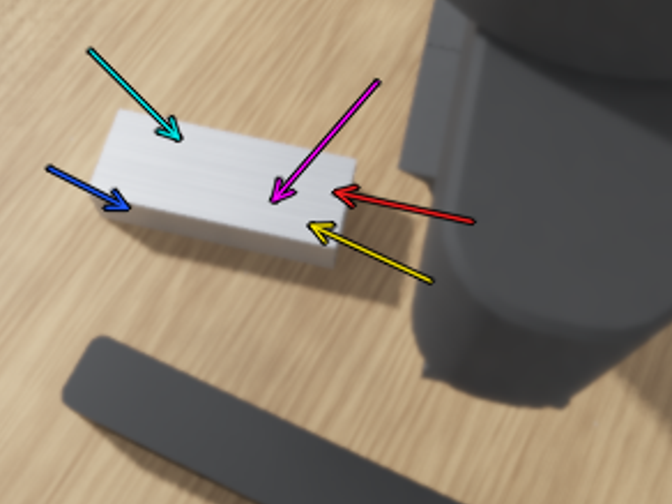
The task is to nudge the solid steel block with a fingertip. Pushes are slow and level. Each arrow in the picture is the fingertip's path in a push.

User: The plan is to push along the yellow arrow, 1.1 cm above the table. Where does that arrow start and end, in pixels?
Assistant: From (430, 281) to (311, 225)

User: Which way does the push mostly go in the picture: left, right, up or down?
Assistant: left

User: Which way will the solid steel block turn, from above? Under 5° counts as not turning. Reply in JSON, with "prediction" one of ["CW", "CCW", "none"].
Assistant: {"prediction": "none"}
